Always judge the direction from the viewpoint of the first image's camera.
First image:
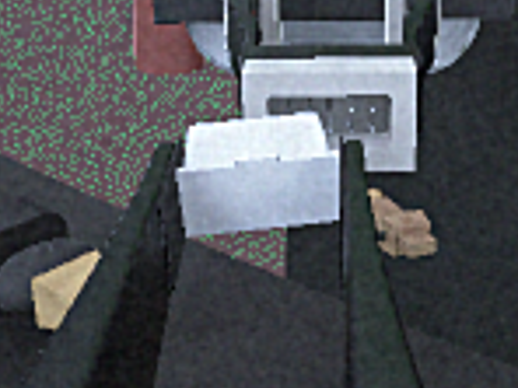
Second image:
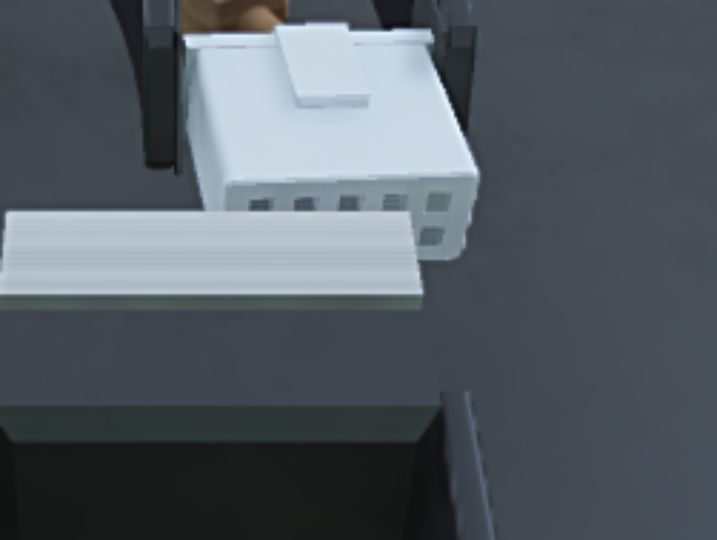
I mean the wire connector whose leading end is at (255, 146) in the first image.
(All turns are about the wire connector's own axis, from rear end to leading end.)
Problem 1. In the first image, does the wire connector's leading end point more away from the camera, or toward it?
away

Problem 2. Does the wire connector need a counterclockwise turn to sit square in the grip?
no

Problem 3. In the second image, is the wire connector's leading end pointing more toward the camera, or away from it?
toward
